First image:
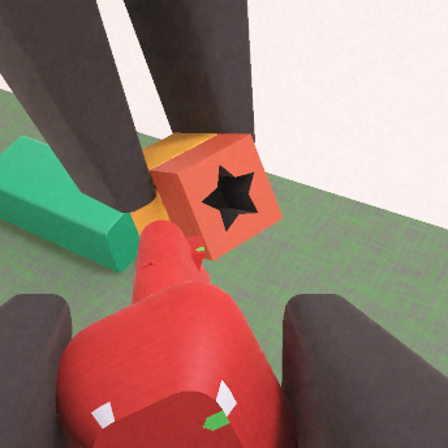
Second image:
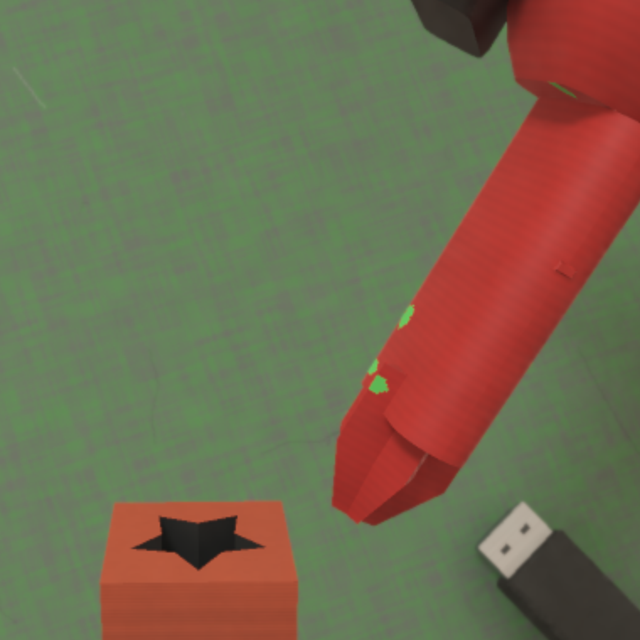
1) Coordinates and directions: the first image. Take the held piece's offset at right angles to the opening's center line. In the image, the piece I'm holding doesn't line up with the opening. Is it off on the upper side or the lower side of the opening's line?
lower
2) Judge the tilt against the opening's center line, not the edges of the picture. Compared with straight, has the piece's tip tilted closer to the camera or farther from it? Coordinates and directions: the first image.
Farther from the camera.
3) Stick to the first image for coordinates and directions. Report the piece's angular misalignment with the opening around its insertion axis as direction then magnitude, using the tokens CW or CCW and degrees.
CCW 6
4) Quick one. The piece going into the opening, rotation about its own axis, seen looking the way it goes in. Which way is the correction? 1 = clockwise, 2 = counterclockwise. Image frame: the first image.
1
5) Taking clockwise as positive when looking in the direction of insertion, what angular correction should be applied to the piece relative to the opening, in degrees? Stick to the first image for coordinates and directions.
6°
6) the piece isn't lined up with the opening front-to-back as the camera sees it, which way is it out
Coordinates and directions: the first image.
forward, toward the camera
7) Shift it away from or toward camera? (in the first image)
Away
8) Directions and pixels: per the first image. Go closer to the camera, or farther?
Farther.
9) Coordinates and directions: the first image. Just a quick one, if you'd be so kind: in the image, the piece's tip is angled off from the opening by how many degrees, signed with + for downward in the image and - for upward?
-18°
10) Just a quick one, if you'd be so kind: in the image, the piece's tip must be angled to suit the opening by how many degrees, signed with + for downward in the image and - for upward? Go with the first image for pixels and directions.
+18°
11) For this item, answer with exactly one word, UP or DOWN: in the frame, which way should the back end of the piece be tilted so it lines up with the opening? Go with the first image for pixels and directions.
UP
